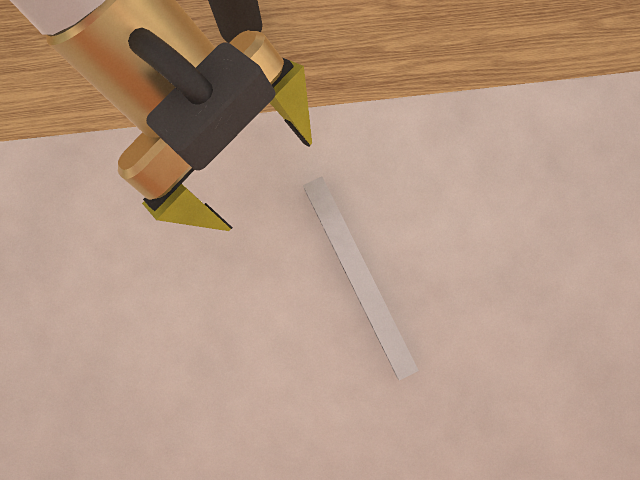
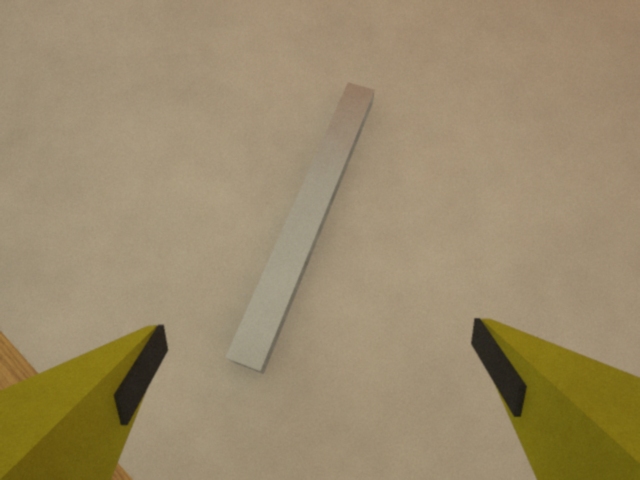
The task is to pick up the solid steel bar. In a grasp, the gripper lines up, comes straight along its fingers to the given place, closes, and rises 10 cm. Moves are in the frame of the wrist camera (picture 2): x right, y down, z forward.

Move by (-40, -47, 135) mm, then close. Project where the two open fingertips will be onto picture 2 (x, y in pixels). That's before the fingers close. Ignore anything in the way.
(183, 200) and (317, 197)

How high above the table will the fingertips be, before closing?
6 mm

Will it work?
No.

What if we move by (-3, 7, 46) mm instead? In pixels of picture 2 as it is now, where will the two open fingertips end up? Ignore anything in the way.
(204, 326) and (417, 321)

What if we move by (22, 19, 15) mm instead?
(261, 391) and (527, 385)

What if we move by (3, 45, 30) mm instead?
(208, 452) and (445, 447)

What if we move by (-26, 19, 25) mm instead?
(113, 377) and (360, 372)
